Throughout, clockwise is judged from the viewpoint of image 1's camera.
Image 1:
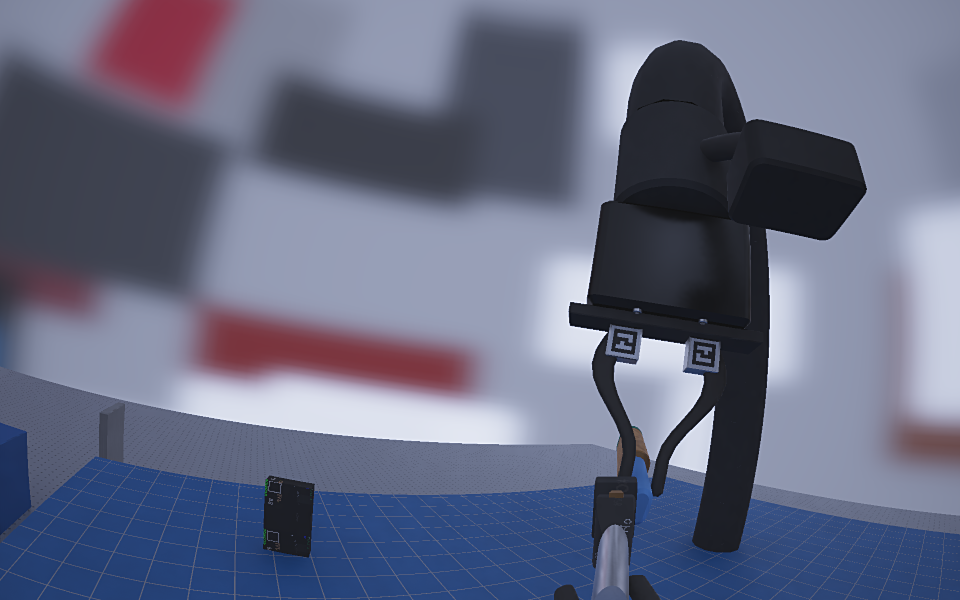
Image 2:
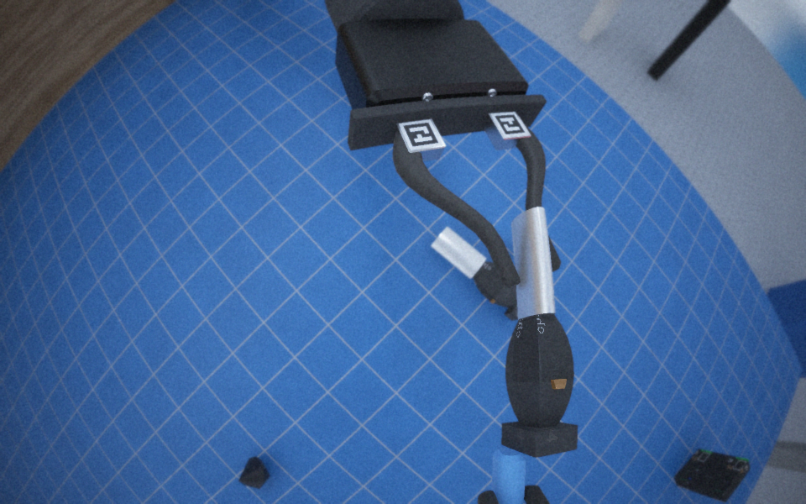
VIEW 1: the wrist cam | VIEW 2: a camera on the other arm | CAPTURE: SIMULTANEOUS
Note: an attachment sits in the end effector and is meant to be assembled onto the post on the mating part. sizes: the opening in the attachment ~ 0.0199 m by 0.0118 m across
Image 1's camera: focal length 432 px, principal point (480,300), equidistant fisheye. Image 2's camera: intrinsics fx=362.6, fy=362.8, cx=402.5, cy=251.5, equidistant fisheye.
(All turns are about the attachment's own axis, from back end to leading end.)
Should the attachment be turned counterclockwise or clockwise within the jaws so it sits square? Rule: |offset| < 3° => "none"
none

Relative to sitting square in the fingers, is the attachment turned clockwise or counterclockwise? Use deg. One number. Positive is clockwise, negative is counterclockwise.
1

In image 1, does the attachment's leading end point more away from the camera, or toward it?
Away
